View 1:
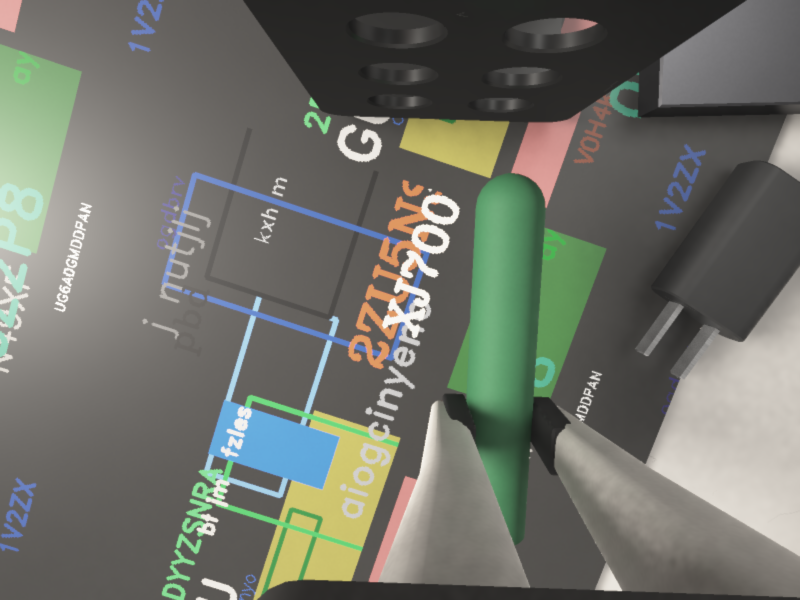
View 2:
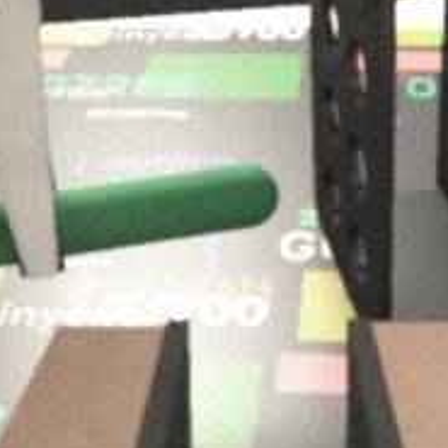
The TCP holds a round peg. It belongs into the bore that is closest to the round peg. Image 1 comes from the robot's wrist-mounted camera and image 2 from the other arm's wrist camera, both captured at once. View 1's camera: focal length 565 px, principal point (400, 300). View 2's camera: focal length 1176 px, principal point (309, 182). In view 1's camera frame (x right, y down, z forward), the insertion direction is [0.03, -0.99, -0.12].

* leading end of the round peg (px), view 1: (512, 173)
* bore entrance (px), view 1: (521, 78)
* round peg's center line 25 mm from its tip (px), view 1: (505, 288)
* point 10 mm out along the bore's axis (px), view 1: (518, 128)
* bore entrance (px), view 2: (355, 167)
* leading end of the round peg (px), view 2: (277, 191)
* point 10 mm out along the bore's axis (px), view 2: (314, 173)
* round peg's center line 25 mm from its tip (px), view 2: (172, 207)
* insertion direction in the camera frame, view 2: [0.97, -0.15, 0.17]
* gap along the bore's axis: 19.0 mm
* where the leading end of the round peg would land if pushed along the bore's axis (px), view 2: (355, 179)
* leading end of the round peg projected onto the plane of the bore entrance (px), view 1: (517, 83)
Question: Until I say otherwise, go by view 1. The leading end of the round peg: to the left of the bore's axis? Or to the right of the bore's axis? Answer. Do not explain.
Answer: left
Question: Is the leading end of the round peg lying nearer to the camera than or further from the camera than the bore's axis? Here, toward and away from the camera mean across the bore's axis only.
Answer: further
